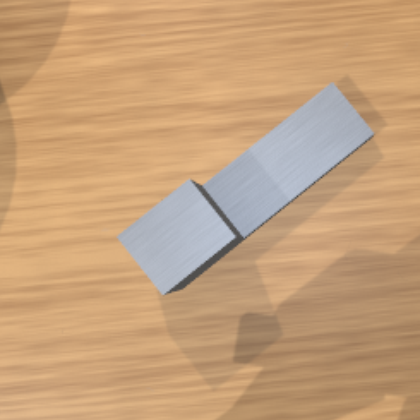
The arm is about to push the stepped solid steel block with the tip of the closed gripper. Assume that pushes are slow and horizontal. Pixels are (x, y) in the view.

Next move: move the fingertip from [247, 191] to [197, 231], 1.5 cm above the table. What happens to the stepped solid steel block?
It slides along with almost no turn.
